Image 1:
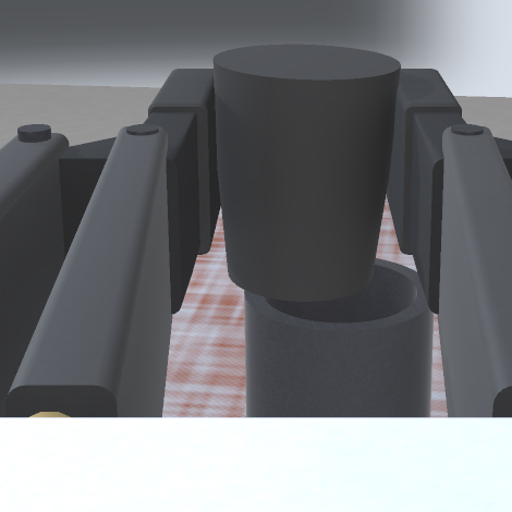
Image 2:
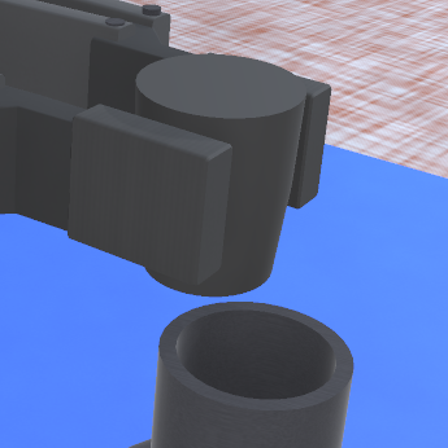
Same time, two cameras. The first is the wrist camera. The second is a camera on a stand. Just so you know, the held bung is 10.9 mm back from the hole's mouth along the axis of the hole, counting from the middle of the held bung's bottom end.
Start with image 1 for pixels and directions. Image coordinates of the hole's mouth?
[339, 289]

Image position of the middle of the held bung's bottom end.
[300, 271]

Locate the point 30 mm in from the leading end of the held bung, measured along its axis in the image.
[305, 115]

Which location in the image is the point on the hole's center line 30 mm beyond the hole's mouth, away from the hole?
[340, 148]

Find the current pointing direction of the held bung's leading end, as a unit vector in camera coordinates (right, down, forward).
[-0.03, 0.97, 0.25]

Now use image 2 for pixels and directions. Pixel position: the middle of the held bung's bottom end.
[207, 262]

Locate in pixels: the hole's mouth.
[255, 352]

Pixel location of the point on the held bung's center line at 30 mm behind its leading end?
[217, 130]

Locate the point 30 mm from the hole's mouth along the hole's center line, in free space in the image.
[271, 217]

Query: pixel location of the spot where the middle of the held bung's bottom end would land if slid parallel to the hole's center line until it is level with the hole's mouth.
[203, 307]

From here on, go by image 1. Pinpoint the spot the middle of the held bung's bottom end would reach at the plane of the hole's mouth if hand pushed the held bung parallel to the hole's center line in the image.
[300, 325]

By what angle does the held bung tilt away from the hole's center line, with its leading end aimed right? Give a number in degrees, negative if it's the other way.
-2

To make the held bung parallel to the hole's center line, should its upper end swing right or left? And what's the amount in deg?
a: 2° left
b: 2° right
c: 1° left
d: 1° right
a

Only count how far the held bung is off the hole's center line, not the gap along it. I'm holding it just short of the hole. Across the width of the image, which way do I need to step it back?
To the right.

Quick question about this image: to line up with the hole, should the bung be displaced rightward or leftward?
It should be displaced rightward.

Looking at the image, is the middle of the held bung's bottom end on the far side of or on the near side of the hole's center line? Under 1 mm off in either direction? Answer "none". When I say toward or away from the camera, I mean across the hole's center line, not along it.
near side

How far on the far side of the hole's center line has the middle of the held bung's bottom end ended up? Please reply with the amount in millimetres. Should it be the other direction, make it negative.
-17.2

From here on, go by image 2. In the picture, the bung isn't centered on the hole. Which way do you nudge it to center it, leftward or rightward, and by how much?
Rightward, 11.7 mm
